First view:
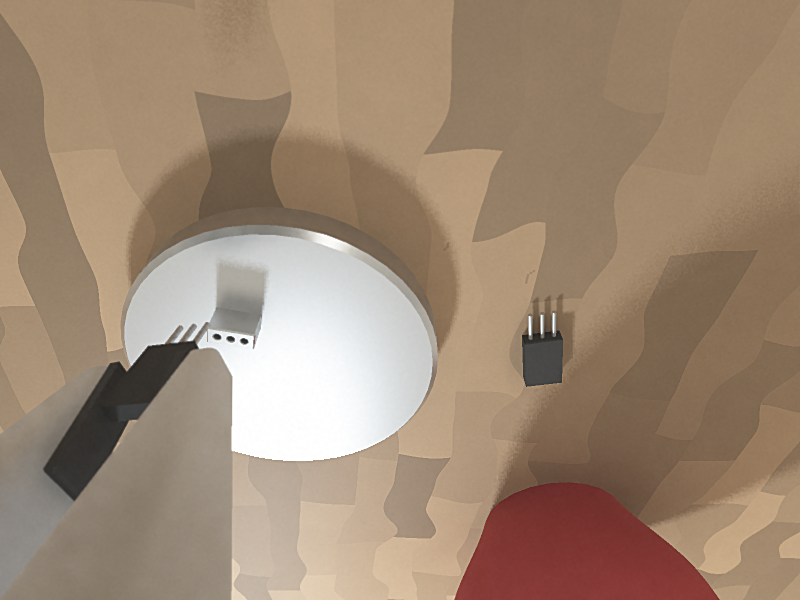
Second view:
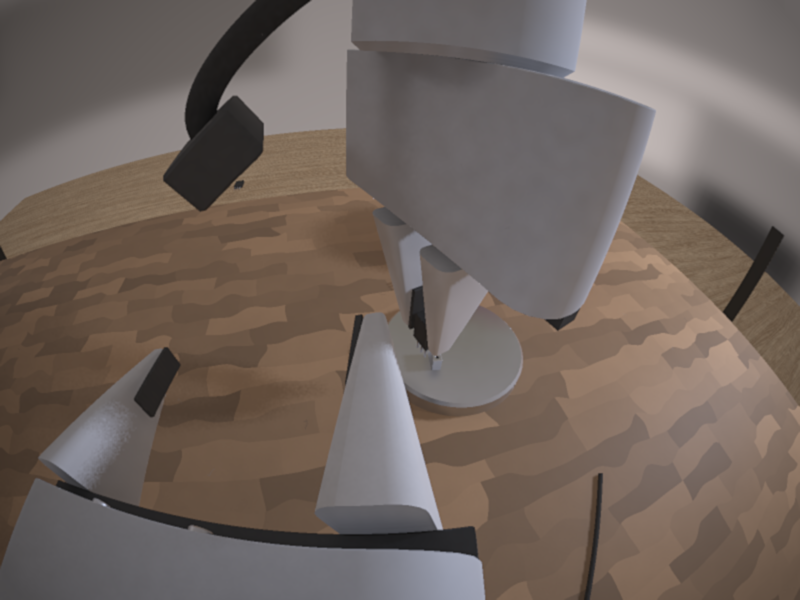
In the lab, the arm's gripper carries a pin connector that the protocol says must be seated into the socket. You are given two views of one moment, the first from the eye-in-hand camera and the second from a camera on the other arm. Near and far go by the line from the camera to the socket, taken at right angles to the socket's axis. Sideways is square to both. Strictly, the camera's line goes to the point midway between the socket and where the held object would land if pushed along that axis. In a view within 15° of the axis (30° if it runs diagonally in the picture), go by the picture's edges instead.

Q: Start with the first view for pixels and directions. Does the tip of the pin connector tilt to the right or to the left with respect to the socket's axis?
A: right
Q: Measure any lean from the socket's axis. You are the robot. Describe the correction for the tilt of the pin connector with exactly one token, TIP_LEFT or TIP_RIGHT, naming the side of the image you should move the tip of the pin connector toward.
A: TIP_LEFT
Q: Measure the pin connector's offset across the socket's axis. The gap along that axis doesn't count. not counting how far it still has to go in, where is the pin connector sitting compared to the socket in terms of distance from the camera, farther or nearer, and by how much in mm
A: nearer, 8.8 mm
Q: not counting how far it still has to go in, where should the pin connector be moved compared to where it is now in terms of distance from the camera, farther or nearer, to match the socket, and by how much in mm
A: farther, 8.8 mm
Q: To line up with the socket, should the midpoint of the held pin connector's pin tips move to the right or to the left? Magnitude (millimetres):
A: right, 9.2 mm
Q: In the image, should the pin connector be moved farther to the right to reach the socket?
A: Yes
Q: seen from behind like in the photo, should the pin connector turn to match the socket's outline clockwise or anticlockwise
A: clockwise
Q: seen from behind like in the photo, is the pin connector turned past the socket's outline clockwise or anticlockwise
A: anticlockwise
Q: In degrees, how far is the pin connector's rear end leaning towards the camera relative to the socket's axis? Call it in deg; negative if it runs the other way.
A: 0.0
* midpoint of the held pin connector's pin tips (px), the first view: x=194, y=326
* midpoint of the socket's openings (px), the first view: x=230, y=339
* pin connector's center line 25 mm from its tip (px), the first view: x=138, y=400
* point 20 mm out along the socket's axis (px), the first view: x=208, y=395
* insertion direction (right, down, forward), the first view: [0.00, -0.60, 0.80]
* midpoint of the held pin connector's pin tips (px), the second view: x=421, y=351
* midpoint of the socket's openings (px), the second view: x=436, y=352
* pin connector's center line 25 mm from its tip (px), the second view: x=425, y=323
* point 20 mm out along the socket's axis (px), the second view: x=440, y=328
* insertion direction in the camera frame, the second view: [-0.06, 0.75, 0.66]
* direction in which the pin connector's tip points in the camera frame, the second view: [-0.04, 0.67, 0.74]
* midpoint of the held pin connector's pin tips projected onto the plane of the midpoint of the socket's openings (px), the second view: x=419, y=362
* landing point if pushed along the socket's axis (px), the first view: x=205, y=302
